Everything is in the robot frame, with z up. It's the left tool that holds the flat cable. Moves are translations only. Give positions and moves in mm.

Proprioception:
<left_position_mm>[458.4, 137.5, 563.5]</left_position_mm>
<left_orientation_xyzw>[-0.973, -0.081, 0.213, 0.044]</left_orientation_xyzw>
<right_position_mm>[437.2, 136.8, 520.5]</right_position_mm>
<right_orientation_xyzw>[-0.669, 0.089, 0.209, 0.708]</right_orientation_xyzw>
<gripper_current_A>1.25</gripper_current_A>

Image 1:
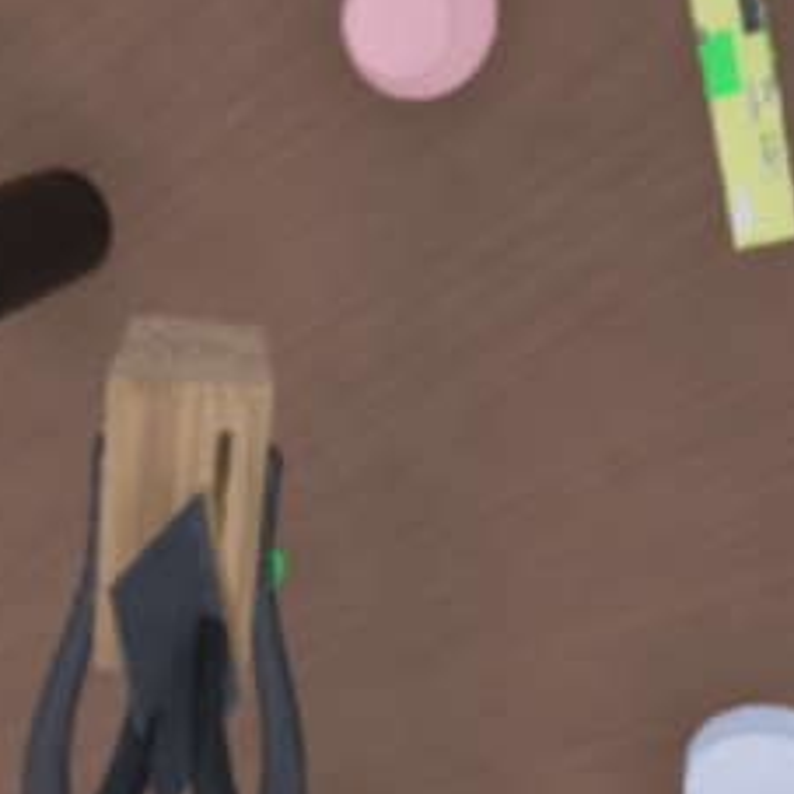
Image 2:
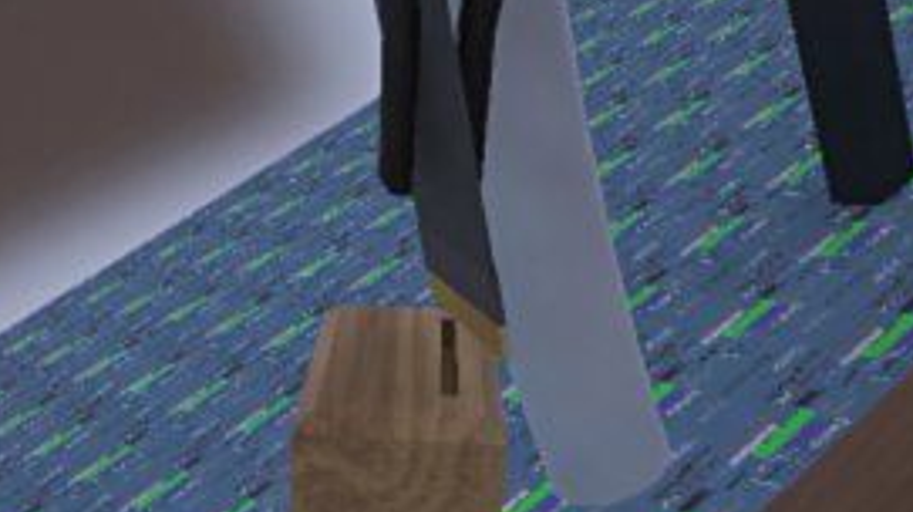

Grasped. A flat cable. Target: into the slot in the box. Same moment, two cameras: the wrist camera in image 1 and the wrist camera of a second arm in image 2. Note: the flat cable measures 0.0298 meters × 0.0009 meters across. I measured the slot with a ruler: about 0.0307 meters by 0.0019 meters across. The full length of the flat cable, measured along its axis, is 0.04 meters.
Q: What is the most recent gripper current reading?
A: 1.25 A
